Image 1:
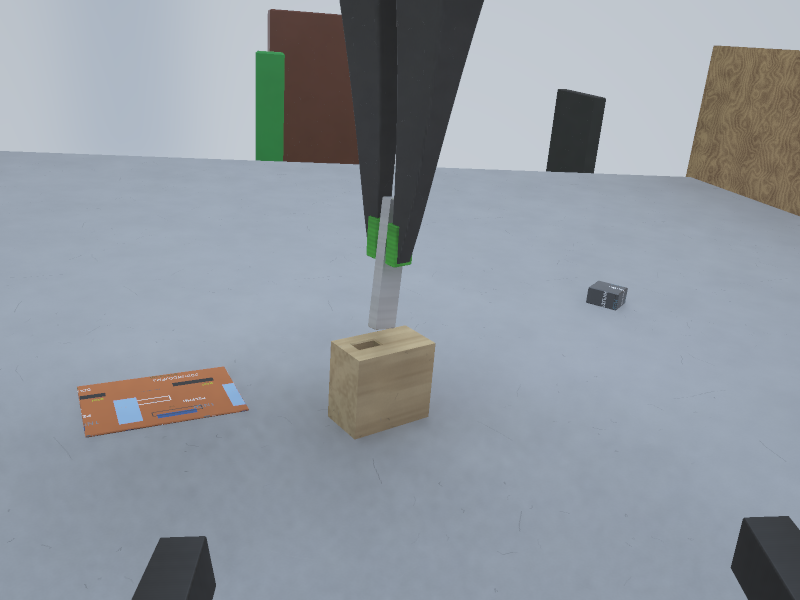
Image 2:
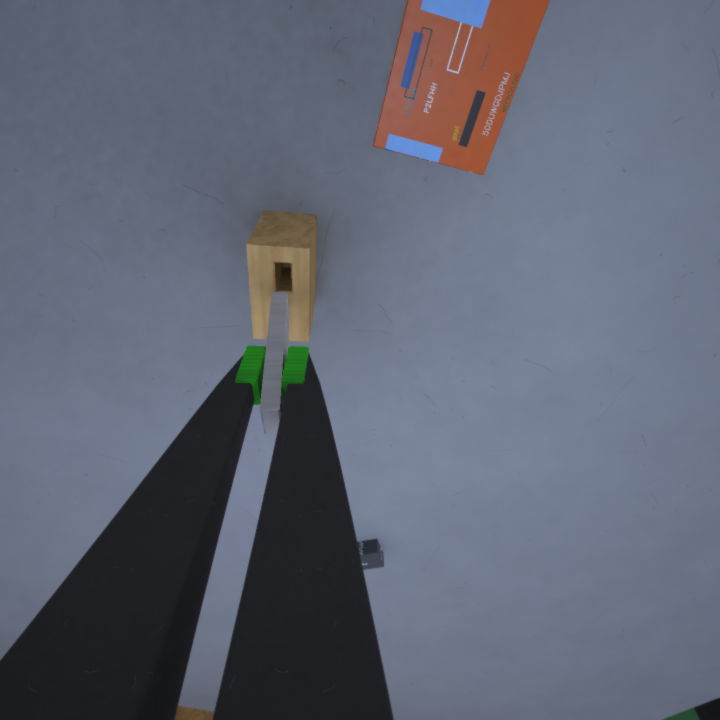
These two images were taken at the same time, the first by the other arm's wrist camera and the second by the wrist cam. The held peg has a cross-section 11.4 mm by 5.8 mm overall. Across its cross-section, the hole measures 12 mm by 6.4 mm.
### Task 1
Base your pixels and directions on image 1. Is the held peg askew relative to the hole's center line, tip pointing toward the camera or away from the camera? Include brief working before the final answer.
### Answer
If it were straight, the held peg would be seen about 67° from end-on
It's seen about 75° from end-on
Its rear end leans 75 - 67 = 8° away from the camera, so its tip points toward the camera
Answer: Toward
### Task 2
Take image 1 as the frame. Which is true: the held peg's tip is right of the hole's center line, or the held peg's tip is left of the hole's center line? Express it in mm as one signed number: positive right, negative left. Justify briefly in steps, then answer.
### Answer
Tip at [381, 327], hole at [366, 344]
Gap along the axis ≈ 6.7 mm
Pushed straight in, it lands at [380, 341]
Its miss has a component of 13.6 px right
Scale that way ≈ 2.19 px/mm
Offset = 13.6 / 2.19 = 6.2 mm
Answer: 6.2
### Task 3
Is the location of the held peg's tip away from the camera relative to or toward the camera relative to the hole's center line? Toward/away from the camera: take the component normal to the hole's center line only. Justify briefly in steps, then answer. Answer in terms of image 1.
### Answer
Image 1: tip at [381, 327], hole at [366, 344]
Image 2: tip at [280, 303], hole at [283, 277]
Let g be the gap along the axis, d the offset away from image 1's camera, and s the offset to the right in image 1
s ≈ 6.2 mm
In image 1 it looks 7.8 mm out along the axis: 0.91 g + 0.41 d = 7.8
In image 2 it looks 1.9 mm across the axis (right is positive): 0.94 d - 0.33 s = 1.9
Solving: g = 6.7 mm, d = 4.2 mm
Answer: Away
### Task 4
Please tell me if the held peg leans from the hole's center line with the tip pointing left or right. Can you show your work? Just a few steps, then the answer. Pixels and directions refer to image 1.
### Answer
Tip at [381, 327]
20 mm back along its center line: [386, 285]
If it were straight, that would be at [384, 286]
The difference has a component of 2.2 px right
At about 2.23 px/mm, that's 2.2 / 2.23 = 1.0 mm
Its rear end leans asin(1.0 / 20) = 3° that way, so its tip points left
Answer: Left
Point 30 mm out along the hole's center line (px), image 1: [370, 281]
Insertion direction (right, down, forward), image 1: [-0.07, 0.93, 0.35]
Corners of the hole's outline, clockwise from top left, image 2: [274, 262], [291, 264], [291, 292], [275, 291]
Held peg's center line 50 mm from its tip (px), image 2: [273, 398]
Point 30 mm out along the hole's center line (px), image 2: [271, 317]
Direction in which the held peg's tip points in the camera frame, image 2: [-0.08, -0.68, 0.73]
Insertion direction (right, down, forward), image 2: [-0.01, -0.59, 0.81]
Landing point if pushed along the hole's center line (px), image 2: [283, 294]
